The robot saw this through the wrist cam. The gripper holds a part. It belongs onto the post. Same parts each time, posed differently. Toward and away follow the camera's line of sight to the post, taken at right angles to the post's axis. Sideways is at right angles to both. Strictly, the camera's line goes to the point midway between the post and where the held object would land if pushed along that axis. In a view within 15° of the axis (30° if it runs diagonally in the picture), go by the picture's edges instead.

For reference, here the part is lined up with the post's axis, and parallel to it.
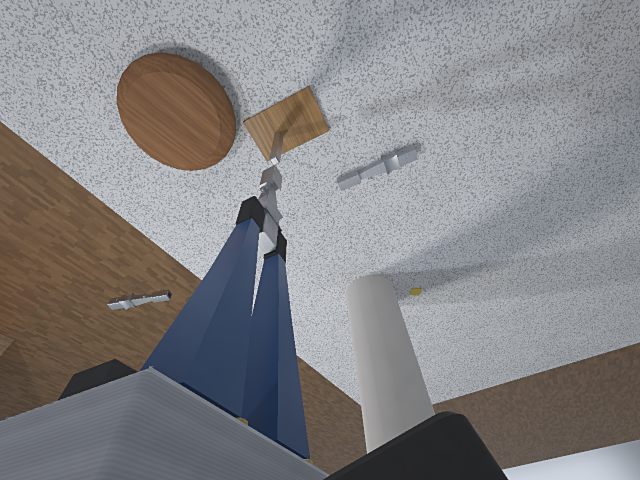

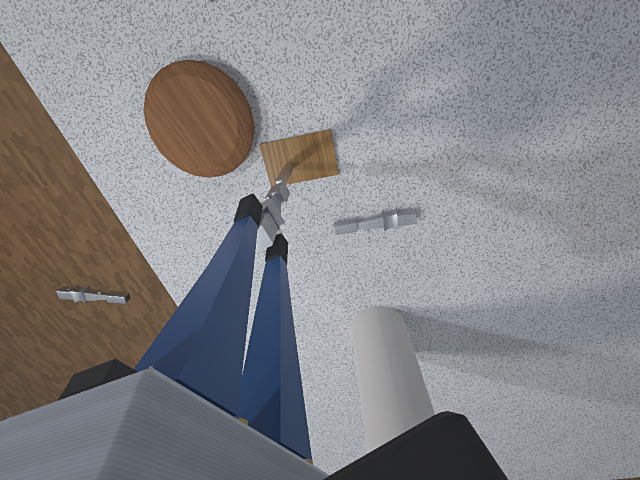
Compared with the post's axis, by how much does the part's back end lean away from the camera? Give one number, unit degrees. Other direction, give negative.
-1.0
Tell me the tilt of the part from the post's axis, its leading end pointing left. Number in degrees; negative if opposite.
0.9

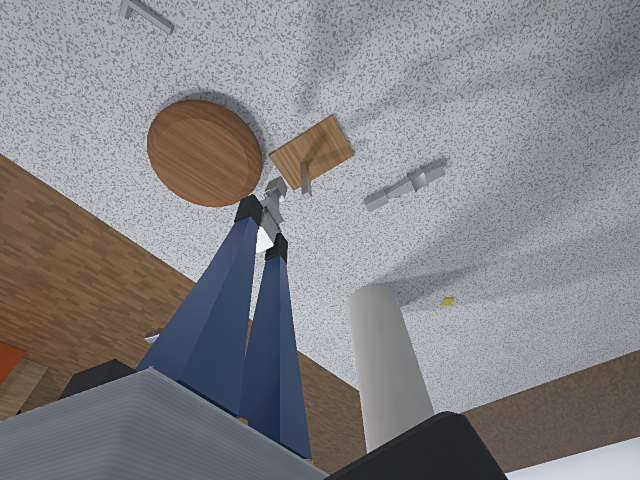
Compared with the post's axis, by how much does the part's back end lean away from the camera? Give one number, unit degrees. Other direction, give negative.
-6.8
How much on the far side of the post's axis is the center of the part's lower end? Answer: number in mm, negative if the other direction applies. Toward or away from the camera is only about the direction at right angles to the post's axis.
-12.3
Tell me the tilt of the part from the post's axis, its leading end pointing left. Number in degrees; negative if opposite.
-4.7

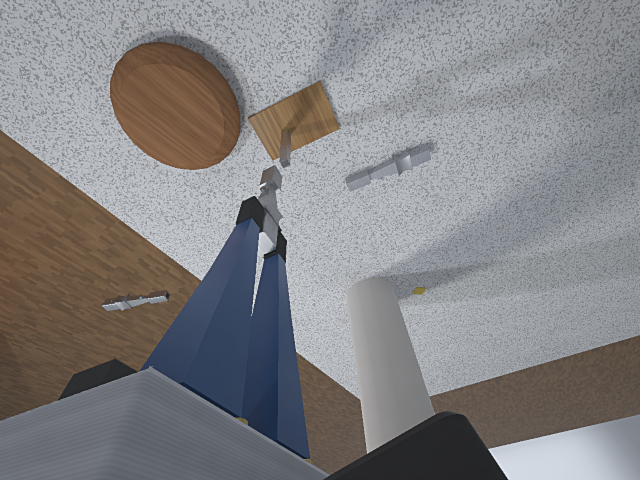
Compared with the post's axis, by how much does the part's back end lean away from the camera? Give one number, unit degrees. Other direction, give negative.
-2.4
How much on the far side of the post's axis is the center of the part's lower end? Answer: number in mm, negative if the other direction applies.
5.9
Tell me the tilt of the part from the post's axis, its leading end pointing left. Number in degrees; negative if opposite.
-1.5

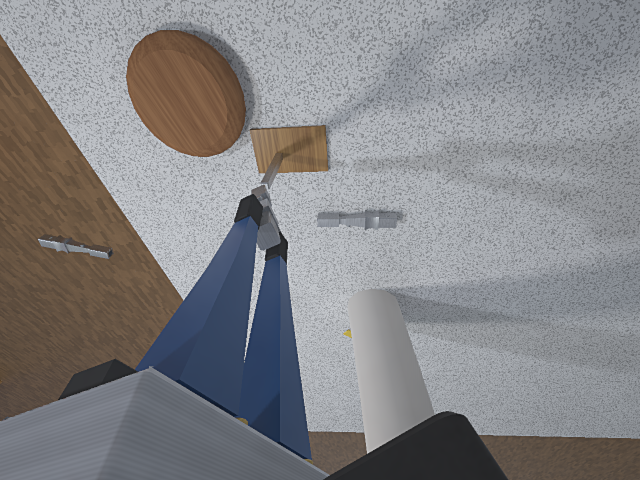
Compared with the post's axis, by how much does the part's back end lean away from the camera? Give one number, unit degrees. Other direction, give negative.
-20.4
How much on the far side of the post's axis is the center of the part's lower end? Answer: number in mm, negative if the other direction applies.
-1.2
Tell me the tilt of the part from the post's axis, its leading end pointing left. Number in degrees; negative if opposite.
8.1

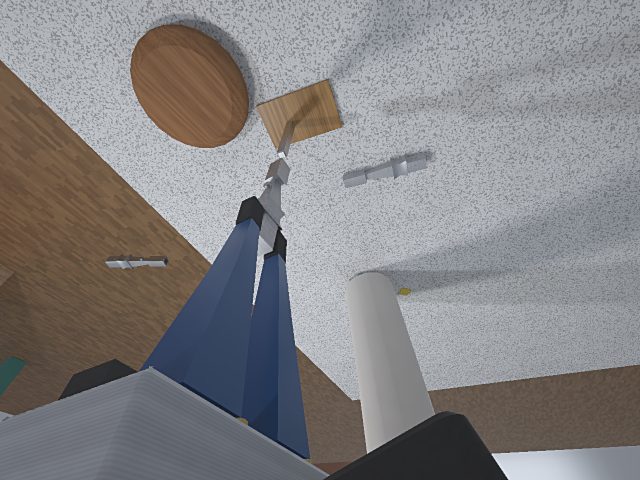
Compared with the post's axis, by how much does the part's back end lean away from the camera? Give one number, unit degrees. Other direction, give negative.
0.0
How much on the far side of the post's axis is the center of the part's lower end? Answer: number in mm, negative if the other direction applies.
-4.7
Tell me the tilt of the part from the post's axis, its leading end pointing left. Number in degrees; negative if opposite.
0.0

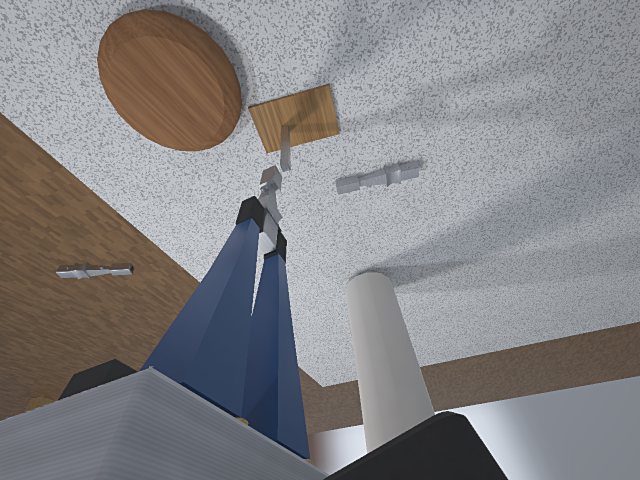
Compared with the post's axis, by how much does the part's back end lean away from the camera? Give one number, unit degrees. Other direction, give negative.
-8.6
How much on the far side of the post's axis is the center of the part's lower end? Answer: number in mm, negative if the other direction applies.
3.7
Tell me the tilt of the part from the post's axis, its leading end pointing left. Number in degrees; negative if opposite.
-2.6

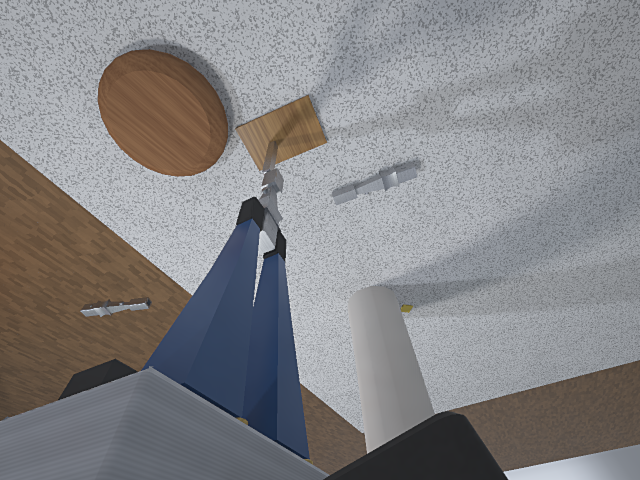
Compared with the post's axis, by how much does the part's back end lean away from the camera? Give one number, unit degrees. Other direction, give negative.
-1.9
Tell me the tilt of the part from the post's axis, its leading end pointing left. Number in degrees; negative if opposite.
-1.6
